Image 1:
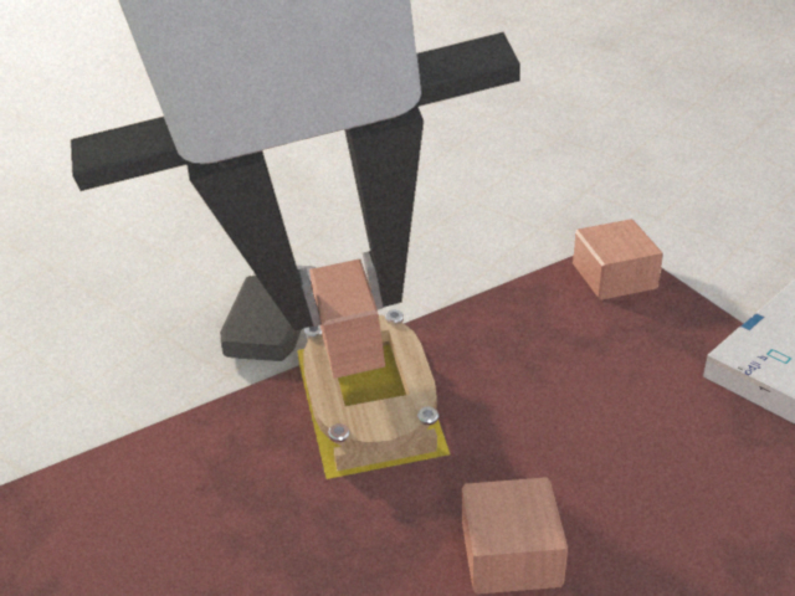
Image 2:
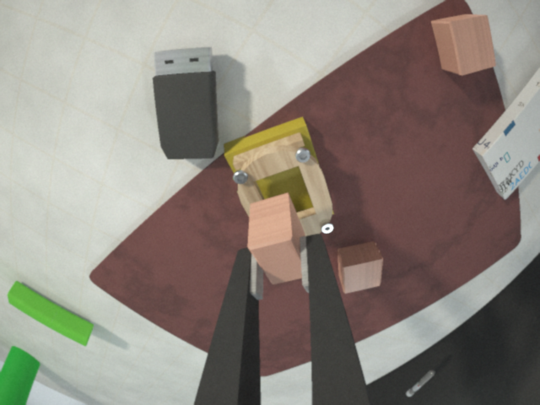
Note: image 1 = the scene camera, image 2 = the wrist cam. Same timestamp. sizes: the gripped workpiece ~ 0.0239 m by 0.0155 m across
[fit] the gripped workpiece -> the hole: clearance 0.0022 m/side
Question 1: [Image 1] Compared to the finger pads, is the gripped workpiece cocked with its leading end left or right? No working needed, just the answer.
left
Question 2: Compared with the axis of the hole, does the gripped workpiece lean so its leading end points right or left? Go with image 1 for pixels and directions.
right
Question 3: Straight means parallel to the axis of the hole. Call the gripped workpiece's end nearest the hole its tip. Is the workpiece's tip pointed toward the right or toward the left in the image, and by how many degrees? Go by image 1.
Toward the right, 4°
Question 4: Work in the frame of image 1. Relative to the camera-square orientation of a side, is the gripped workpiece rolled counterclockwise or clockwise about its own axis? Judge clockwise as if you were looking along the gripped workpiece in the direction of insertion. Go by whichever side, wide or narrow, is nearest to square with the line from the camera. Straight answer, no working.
counterclockwise
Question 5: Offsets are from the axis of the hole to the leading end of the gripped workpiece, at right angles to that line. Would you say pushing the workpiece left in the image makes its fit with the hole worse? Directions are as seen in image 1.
Yes
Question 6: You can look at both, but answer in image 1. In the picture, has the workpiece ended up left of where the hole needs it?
Yes
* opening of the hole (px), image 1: (367, 366)
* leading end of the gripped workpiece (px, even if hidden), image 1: (351, 345)
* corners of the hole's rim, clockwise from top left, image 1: (327, 340), (388, 329), (410, 394), (345, 406)
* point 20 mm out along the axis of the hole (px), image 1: (365, 320)
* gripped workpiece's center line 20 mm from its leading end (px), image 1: (344, 298)
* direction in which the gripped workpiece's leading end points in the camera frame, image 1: [0.08, 0.71, 0.70]
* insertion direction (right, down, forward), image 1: [0.01, 0.73, 0.69]
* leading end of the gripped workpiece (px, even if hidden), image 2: (279, 218)
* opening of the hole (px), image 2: (286, 198)
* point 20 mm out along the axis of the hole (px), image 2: (292, 230)
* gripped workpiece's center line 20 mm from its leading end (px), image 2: (280, 255)
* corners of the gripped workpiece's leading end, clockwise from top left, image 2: (253, 203), (286, 193), (302, 231), (272, 239)
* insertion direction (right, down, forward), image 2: [-0.07, -0.62, 0.78]
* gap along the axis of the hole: 10.6 mm
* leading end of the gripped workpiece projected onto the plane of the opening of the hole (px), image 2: (276, 202)
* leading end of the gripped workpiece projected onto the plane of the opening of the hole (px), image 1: (353, 369)
